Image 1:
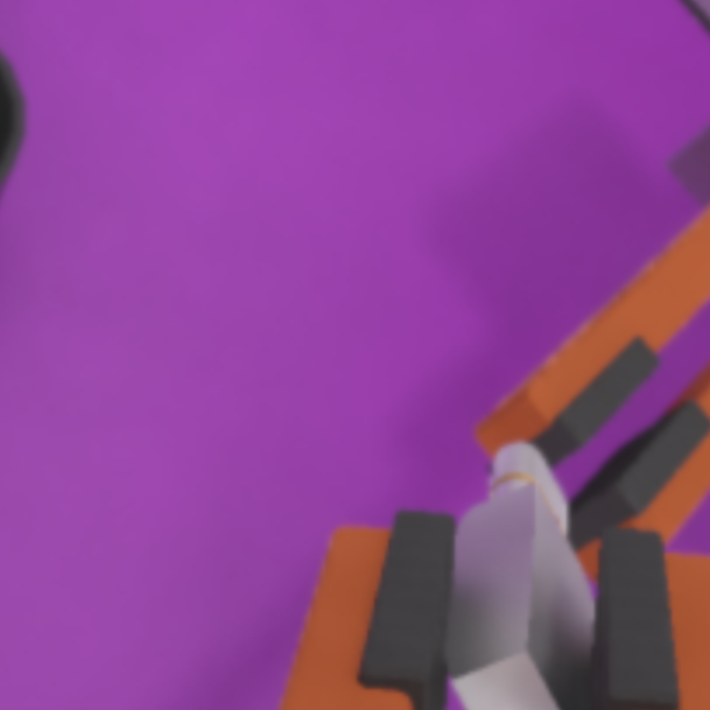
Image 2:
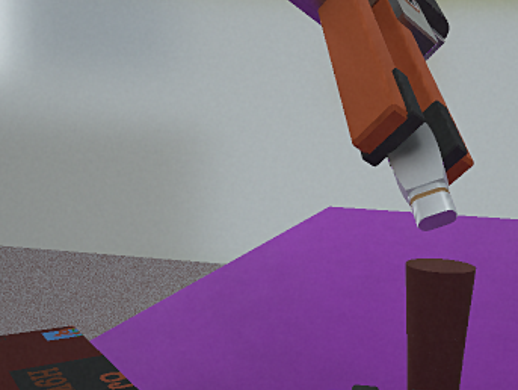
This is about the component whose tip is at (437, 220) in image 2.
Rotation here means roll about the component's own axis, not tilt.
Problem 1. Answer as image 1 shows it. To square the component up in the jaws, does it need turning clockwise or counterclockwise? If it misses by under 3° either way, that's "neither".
clockwise
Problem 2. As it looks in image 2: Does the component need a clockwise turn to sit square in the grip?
no
